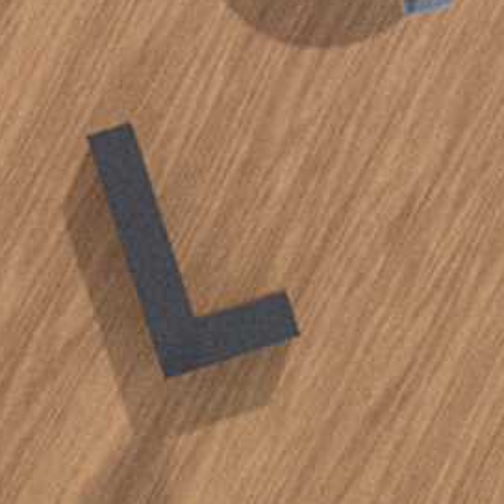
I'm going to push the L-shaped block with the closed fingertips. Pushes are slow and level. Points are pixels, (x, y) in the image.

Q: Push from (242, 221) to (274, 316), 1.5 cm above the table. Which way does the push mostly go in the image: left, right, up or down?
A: down

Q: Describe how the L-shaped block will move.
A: It slides, and turns clockwise by about 15° (seen from above).
